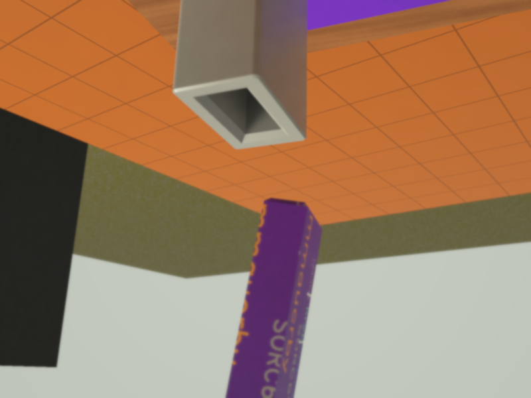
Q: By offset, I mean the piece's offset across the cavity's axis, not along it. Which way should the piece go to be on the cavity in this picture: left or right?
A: left
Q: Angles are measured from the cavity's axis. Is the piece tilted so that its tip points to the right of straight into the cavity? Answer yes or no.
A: yes
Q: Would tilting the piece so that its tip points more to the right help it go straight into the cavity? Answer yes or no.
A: no
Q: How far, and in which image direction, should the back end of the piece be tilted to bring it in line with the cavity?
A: 9° to the right
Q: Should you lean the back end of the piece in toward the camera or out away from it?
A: toward
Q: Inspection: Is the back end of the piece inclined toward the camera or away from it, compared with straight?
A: The back end is inclined 5° away from the camera.
